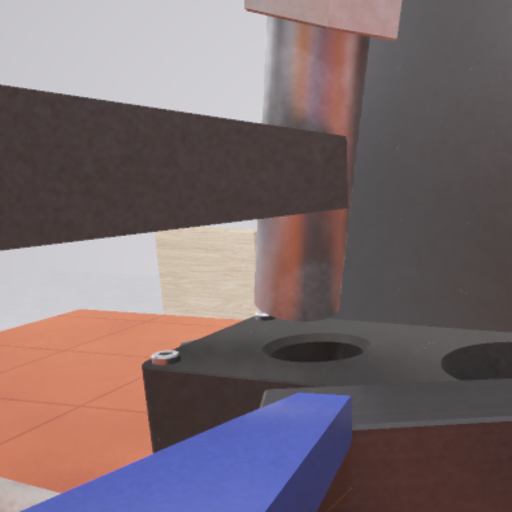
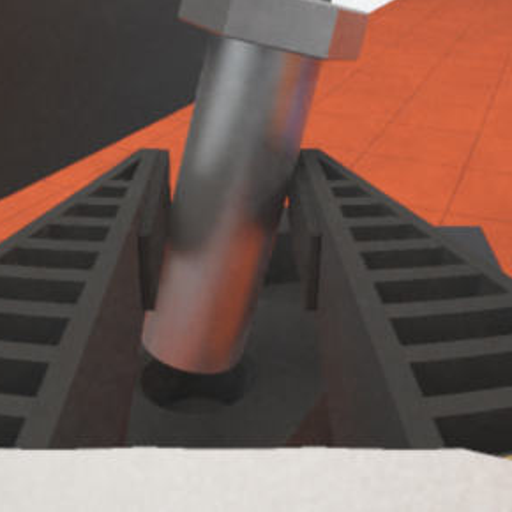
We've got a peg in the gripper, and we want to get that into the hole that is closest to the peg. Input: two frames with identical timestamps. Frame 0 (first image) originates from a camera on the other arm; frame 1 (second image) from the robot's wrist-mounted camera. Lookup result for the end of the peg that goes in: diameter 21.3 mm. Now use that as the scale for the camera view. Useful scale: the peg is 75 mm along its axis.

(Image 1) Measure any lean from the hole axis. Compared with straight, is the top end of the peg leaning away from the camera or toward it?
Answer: Toward
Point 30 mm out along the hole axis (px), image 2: (190, 260)
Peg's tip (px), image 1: (297, 303)
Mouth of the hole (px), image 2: (193, 372)
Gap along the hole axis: 11.9 mm
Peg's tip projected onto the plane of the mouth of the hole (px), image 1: (299, 347)
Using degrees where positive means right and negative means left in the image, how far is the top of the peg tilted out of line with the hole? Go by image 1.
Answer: 7°
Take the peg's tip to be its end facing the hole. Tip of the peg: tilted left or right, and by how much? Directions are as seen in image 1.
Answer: Left by 7°
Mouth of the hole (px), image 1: (317, 346)
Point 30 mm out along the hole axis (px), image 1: (312, 232)
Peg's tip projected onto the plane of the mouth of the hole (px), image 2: (193, 385)
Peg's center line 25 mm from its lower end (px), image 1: (304, 208)
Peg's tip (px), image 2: (191, 343)
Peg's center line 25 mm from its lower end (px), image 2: (218, 239)
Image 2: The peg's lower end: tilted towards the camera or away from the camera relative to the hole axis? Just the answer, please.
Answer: Towards
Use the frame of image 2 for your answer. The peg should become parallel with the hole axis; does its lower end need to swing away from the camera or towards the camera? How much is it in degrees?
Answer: 5 degrees away
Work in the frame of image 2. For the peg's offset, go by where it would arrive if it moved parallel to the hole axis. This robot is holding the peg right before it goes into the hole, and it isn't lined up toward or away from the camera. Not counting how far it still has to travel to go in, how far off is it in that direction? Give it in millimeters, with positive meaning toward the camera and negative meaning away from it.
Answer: +4.6 mm
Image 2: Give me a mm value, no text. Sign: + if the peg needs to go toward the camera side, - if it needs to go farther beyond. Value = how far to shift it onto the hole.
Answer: -4.6
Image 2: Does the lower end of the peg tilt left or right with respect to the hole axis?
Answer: Left
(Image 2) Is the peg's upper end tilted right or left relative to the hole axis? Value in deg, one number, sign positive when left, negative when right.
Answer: -14
